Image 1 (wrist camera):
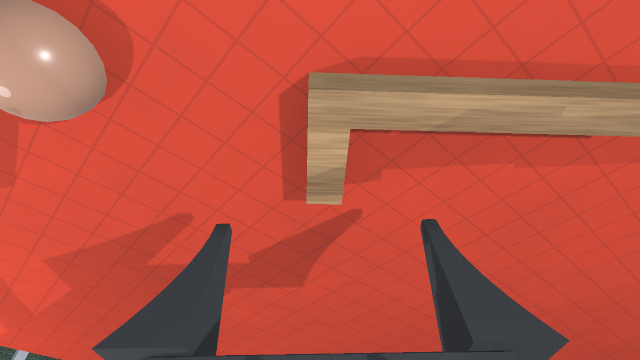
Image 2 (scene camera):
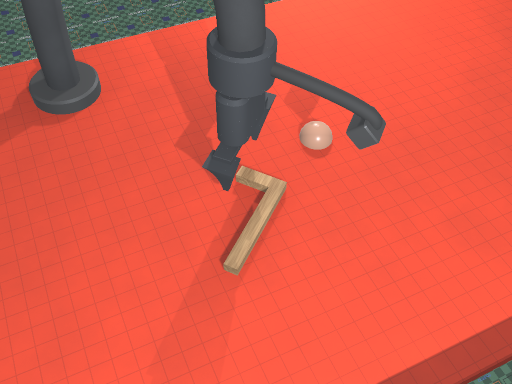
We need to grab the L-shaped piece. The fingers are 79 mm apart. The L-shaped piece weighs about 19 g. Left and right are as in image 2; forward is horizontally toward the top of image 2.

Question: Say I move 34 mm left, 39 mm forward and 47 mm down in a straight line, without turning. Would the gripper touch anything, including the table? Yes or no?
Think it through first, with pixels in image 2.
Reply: Path of the gripper's tip: (241, 162) to (215, 164)
Height above the table: 27 mm to -21 mm
After 40 mm, a finger hits the table at (212, 190).
Answer: Yes
